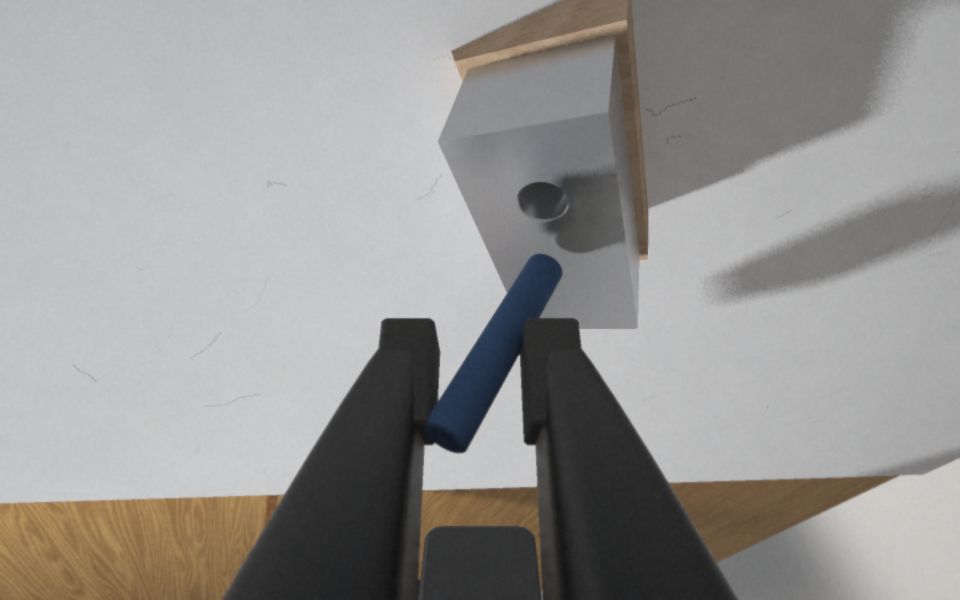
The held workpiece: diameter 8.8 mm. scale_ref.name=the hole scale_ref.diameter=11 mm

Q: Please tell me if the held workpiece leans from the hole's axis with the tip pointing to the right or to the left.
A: right

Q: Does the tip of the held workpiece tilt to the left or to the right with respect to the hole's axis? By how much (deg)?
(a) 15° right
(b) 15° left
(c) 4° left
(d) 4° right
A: a

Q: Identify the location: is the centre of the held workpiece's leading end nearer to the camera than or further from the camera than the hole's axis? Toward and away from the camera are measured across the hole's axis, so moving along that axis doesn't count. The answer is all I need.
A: further

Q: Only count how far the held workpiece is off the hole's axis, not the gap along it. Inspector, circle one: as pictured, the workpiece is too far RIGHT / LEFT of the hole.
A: Right

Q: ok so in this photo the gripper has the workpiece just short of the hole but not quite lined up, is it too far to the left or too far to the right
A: too far to the right

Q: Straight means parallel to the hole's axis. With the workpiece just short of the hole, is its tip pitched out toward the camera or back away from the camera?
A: Back away from the camera

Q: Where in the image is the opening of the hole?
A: [542, 202]

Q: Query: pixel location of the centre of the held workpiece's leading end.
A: [544, 268]

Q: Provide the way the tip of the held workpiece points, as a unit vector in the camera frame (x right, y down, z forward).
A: [0.45, -0.66, 0.60]

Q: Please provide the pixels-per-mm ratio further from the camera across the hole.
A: 3.4

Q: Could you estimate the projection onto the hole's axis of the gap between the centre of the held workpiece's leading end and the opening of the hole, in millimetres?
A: 8

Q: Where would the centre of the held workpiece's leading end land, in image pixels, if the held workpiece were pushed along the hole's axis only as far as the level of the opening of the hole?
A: [548, 243]

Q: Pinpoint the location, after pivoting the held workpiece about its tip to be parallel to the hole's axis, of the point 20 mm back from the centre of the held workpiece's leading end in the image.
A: [532, 341]
